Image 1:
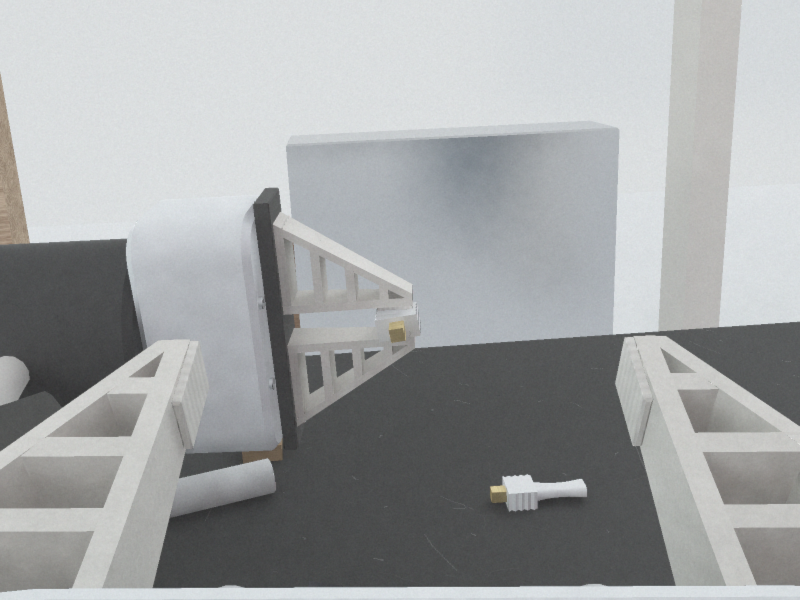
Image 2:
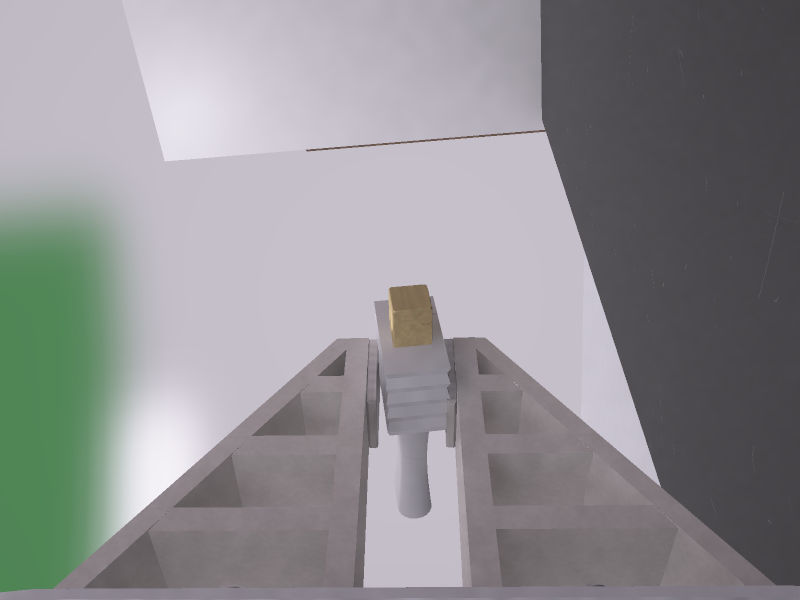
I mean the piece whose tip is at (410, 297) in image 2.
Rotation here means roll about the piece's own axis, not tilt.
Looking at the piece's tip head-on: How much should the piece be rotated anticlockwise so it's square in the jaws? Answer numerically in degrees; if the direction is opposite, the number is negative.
-7.3
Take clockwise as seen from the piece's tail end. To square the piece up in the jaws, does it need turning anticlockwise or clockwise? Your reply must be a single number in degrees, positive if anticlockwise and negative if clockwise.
7.3
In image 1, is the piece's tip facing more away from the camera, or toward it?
Toward
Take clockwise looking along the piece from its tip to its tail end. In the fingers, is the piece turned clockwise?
No
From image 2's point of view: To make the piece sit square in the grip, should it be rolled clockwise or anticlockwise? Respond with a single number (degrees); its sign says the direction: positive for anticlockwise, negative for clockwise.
-7.3
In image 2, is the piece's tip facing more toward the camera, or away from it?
Toward
